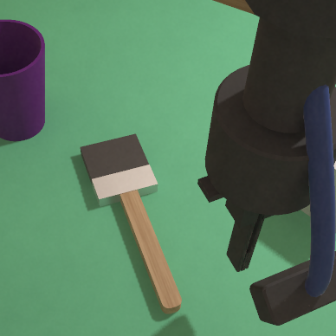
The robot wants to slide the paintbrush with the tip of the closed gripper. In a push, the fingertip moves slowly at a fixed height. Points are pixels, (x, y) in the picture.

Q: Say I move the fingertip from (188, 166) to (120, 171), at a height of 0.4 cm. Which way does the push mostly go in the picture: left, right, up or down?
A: left

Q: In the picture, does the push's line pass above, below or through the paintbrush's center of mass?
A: Above it

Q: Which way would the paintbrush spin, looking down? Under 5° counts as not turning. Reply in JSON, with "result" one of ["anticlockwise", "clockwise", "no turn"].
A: {"result": "anticlockwise"}
